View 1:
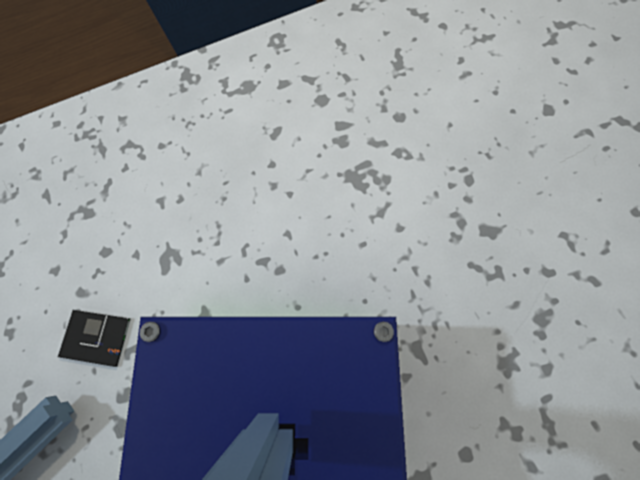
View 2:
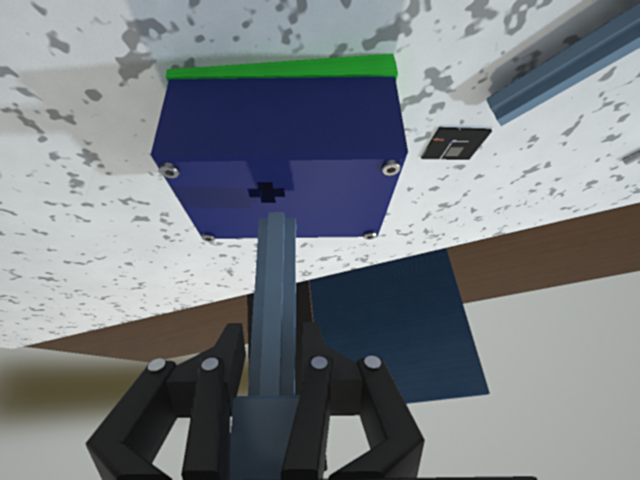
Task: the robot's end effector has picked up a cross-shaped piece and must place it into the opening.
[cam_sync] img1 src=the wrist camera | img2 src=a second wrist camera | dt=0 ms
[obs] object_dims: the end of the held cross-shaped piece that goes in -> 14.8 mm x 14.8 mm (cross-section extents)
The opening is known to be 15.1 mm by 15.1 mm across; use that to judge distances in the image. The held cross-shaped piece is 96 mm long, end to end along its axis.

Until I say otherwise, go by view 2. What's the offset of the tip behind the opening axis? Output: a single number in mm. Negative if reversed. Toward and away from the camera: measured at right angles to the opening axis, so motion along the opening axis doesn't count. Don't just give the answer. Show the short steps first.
View 2: tip at [277, 221], opening at [266, 192]
View 1: tip at [267, 440], opening at [285, 448]
Let g be the gap along the axis, d the offset away from view 2's camera, and s the offset to the right in view 2
s ≈ 5.2 mm
In view 2 it looks 11.4 mm out along the axis: 0.82 g + 0.57 d - 0.01 s = 11.4
In view 1 it looks -0.8 mm out along the axis: 0.25 g - 0.96 d + 0.12 s = -0.8
Solving: g = 11.0 mm, d = 4.3 mm
Answer: 4.3
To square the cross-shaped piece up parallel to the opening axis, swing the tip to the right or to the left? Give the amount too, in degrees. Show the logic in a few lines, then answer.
Tip at [277, 221]
50 mm back along its center line: [273, 346]
If it were straight, that would be at [273, 346]
The difference has a component of 0.0 px to the left
At about 2.89 px/mm, that's 0.0 / 2.89 = 0.0 mm
Its tail end leans asin(0.0 / 50) = 0° that way
Answer: 0°
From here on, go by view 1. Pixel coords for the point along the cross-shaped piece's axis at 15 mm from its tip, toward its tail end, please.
[260, 455]
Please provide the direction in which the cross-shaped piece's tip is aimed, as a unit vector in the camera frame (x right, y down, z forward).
[0.00, 0.28, 0.96]
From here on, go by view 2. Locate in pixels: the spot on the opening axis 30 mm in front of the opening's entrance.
[263, 259]
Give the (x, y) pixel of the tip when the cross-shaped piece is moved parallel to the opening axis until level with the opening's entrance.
[278, 199]
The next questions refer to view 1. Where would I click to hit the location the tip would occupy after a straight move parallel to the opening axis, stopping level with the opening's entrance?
[271, 432]
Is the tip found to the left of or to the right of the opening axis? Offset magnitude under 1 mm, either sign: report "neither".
left
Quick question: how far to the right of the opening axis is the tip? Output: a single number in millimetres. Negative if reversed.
-4.6
